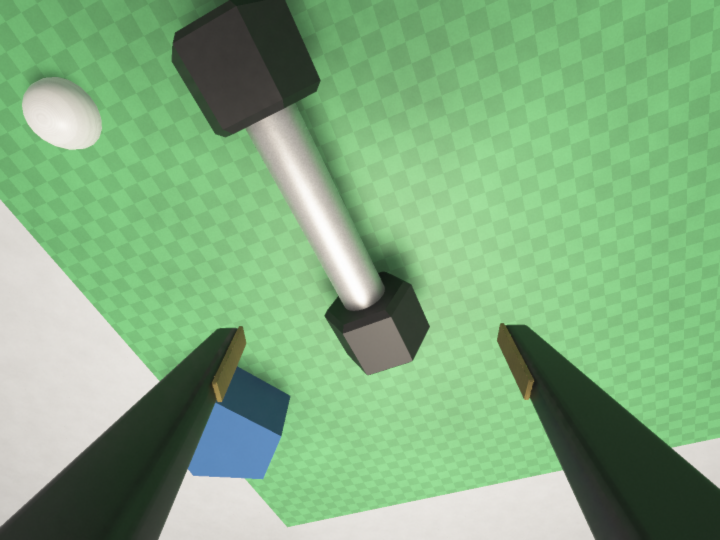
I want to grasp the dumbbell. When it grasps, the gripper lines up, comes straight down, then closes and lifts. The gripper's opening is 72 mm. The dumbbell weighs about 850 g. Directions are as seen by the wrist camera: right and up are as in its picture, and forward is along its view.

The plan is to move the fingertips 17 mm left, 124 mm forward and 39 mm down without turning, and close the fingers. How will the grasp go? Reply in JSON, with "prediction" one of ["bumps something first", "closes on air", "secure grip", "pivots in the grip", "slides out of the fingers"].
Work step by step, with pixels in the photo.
Open fingertips: [278, 363] and [395, 362]
Their height above the table: 20 mm
Way in: clear.
Between the pads: nothing. They close 5 mm to the side of it.
Answer: {"prediction": "closes on air"}

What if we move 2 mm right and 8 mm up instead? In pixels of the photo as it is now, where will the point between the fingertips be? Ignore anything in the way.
[378, 303]

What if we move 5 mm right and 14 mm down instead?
[388, 382]
